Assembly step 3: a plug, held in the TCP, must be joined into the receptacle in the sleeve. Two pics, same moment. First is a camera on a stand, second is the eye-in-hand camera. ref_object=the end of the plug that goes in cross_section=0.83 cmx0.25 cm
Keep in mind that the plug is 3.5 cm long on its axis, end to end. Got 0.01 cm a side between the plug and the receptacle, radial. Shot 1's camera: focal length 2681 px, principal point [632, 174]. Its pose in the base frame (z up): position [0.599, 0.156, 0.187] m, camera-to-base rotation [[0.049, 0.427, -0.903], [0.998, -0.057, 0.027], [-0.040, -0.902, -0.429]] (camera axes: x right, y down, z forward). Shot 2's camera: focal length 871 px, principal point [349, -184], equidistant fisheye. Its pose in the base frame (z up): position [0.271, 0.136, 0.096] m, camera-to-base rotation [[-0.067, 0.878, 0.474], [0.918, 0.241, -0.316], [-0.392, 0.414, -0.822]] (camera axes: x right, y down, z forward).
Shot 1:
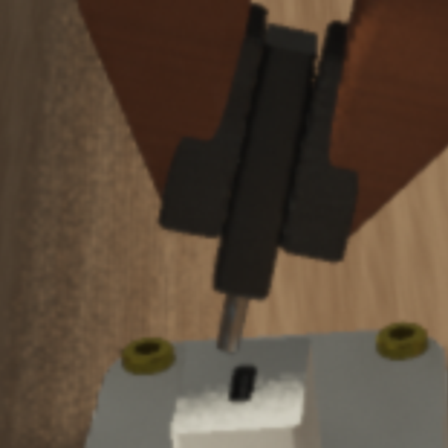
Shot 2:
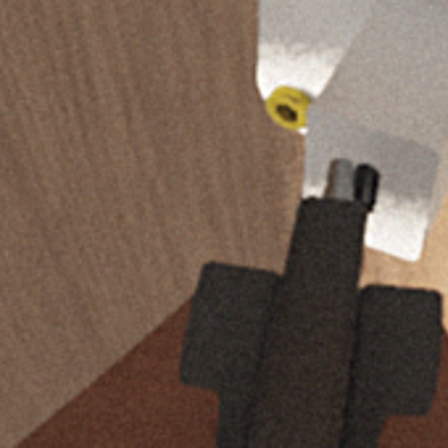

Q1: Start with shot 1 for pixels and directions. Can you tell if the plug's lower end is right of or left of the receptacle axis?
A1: Left

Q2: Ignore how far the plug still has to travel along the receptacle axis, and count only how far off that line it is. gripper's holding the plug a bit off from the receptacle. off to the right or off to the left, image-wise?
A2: to the left
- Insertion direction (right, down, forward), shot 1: [0.04, 0.90, 0.43]
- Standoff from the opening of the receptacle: 3.4 mm
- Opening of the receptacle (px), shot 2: [365, 189]

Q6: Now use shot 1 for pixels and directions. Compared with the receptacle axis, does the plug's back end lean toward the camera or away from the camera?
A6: Away
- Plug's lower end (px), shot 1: [228, 340]

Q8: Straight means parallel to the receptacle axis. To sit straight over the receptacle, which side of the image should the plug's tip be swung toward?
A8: Right
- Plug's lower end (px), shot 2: [340, 187]
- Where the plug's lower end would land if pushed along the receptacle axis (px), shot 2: [353, 163]
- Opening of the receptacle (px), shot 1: [242, 383]
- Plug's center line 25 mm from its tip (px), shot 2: [303, 399]

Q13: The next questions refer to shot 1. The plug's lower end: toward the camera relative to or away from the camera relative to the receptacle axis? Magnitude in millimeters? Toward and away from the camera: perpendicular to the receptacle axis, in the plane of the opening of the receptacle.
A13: Away, 3.7 mm

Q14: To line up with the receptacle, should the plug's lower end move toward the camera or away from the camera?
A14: Toward
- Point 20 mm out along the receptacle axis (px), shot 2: [278, 344]
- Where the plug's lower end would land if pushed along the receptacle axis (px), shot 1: [231, 368]
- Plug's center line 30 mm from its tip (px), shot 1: [283, 79]

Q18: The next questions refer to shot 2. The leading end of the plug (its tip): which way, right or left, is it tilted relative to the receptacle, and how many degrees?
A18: Left, 14°

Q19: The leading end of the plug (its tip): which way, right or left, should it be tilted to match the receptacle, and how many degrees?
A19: Right, 14°
